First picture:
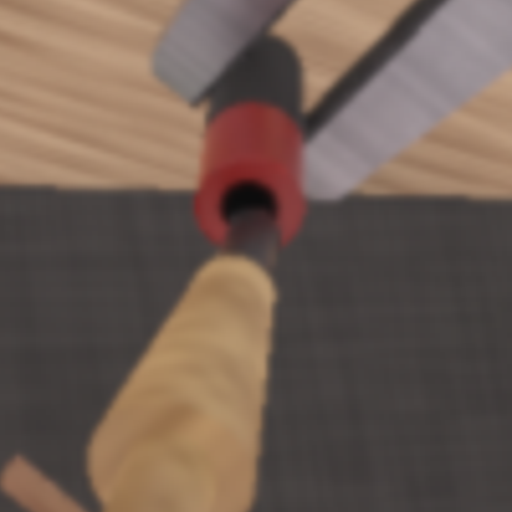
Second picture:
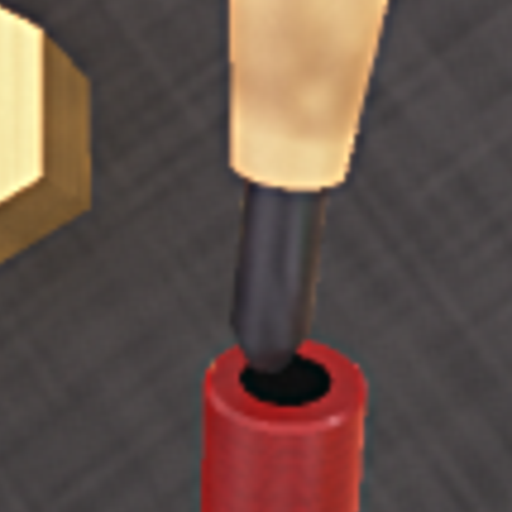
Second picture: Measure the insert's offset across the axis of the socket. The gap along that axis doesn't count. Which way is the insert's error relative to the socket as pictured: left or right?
Left
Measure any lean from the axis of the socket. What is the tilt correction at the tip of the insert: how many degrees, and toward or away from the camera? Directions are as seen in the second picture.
9° away from the camera
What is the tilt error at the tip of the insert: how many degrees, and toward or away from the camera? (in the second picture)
9° toward the camera
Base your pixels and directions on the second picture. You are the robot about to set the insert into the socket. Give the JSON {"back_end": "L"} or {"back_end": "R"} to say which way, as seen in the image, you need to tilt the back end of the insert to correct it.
{"back_end": "L"}
